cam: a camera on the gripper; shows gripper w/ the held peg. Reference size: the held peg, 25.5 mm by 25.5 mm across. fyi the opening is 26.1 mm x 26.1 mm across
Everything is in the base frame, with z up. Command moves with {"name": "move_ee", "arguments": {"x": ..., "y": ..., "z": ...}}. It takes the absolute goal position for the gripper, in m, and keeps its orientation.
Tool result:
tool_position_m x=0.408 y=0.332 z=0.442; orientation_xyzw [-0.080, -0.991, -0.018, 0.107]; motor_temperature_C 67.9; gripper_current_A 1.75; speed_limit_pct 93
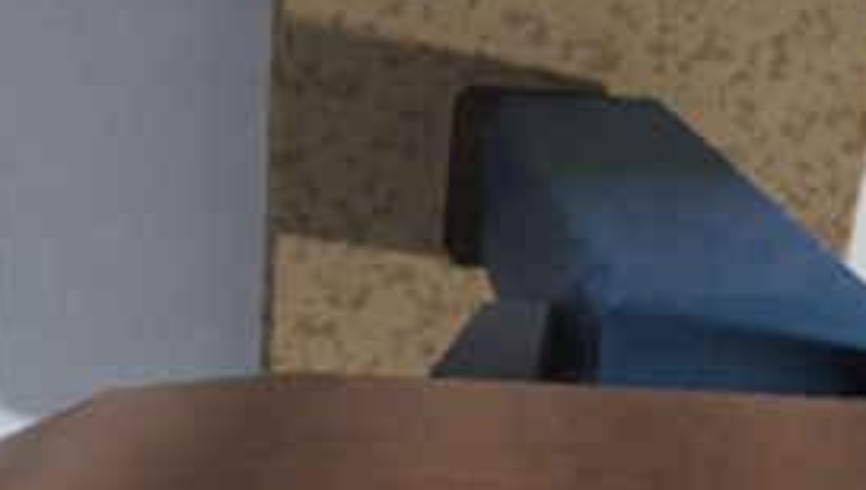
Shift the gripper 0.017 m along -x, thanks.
{"name": "move_ee", "arguments": {"x": 0.391, "y": 0.332, "z": 0.442}}
